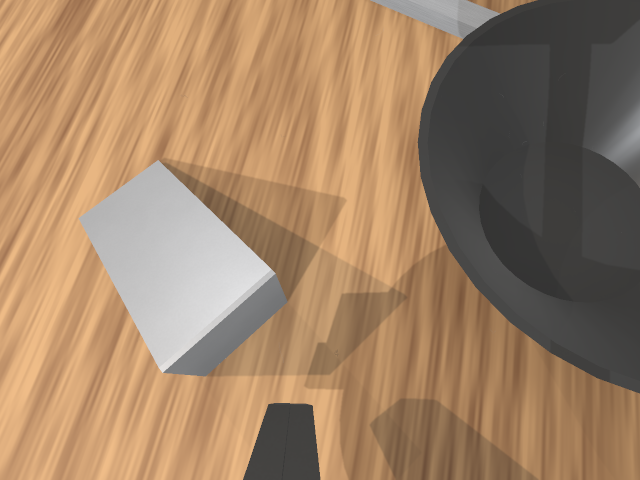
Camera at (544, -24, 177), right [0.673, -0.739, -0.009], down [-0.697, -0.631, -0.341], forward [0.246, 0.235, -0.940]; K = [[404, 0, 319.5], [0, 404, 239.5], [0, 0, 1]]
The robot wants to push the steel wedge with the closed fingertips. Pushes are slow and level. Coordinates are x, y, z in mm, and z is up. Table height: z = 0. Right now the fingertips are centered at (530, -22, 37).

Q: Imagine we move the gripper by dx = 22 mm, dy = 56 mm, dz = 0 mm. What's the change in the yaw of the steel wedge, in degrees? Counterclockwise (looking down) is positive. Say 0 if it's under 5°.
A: 15
